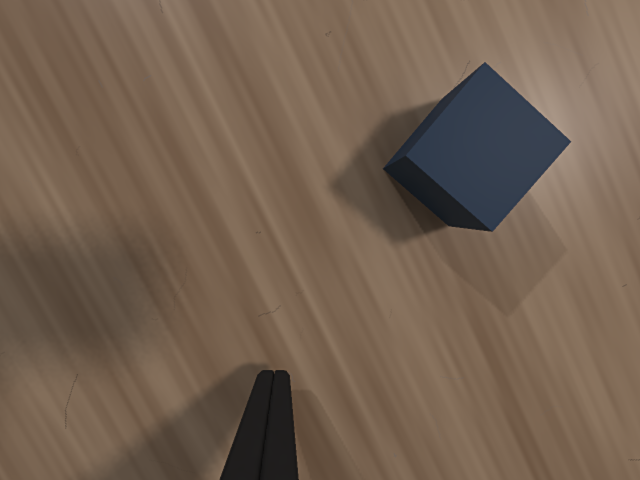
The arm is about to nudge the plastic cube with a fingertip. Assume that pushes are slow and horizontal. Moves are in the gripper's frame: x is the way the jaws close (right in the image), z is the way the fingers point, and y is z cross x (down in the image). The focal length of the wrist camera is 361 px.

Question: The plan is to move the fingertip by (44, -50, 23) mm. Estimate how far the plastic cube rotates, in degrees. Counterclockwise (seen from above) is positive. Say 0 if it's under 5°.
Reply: 0

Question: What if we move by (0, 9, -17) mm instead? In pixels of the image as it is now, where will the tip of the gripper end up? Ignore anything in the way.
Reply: (268, 450)
